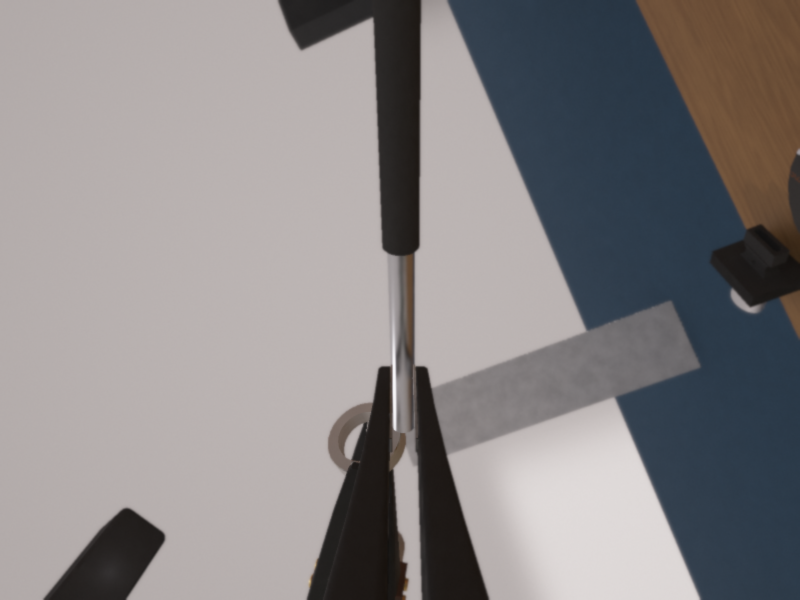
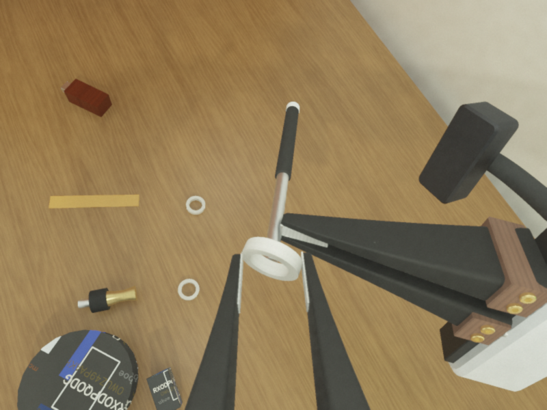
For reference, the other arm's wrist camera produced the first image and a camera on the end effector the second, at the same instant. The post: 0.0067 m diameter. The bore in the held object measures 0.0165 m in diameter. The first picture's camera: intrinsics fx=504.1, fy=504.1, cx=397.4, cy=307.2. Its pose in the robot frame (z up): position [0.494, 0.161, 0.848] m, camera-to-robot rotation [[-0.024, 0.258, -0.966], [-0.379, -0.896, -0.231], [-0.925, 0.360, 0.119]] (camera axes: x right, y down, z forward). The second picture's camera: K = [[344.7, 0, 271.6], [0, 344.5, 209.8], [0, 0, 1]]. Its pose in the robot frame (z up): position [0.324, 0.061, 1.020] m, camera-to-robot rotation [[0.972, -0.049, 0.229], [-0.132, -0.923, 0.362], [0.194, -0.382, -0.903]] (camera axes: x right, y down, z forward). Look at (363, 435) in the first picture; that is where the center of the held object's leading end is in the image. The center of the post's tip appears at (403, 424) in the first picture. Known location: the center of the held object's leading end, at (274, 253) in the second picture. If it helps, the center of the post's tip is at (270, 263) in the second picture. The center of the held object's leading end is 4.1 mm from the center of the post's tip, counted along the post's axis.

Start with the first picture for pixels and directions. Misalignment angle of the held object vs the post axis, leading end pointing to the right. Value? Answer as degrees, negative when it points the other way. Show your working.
Leading end at (363, 435)
10 mm back along its center line: (373, 451)
If it were straight, that would be at (365, 458)
The difference has a component of 8.4 px to the right
At about 3.16 px/mm, that's 8.4 / 3.16 = 2.7 mm
Its back end leans asin(2.7 / 10) = 16° that way, so its leading end points to the left
Answer: -16

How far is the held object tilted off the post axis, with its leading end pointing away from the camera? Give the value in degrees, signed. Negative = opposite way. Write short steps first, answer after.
Leading end at (363, 435)
10 mm back along its center line: (373, 451)
If it were straight, that would be at (365, 458)
The difference has a component of 5.2 px further from the camera
At about 2.48 px/mm, that's 5.2 / 2.48 = 2.1 mm
Its back end leans asin(2.1 / 10) = 12° that way, so its leading end points nearer to the camera
Answer: -12

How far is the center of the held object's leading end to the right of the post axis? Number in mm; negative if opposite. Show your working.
Leading end at (363, 435), post at (403, 424)
Gap along the axis ≈ 4.1 mm
Pushed straight on, it lands at (362, 426)
Its miss has a component of 40.8 px to the left
Scale that way ≈ 3.33 px/mm
Offset = 40.8 / 3.33 = 12.3 mm
Answer: -12.3
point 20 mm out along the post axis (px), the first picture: (404, 469)
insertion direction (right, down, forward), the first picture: [-0.02, -0.84, -0.54]
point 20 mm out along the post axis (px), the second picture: (264, 304)
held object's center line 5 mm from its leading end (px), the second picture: (269, 264)
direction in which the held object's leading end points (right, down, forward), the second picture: [0.37, -0.79, 0.49]
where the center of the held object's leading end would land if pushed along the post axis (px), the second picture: (275, 245)

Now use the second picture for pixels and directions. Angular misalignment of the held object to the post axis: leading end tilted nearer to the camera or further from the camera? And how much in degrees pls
nearer, 14°
